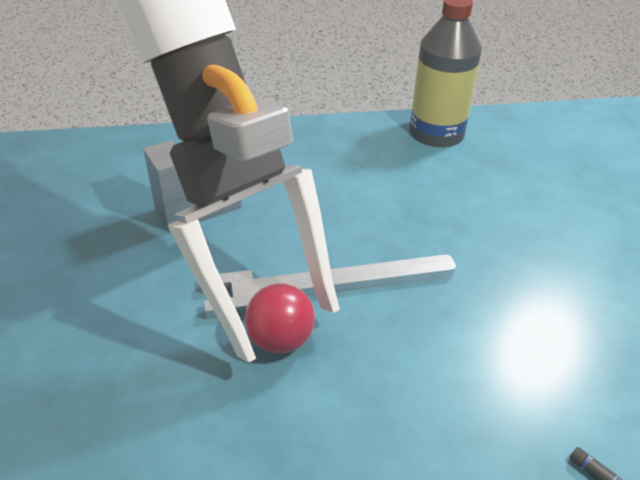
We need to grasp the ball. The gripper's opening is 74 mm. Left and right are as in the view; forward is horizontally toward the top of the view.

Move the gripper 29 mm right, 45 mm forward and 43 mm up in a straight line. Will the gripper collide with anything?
Yes.
